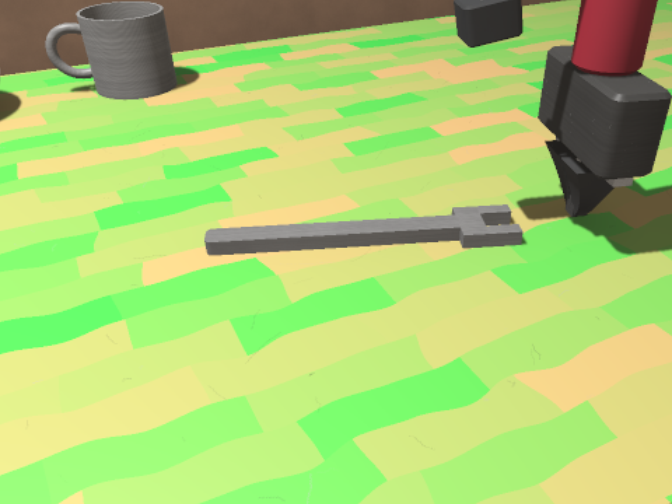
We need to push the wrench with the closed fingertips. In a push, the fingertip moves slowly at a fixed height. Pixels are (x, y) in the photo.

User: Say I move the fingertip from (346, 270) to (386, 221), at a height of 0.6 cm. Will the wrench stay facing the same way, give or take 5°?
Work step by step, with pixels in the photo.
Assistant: In the photo, it goes mostly up.
The center of mass is at (378, 232).
The push's line passes through the center of mass.
Pushing up, through the center of mass, slides it with almost no turn.
Answer: Yes
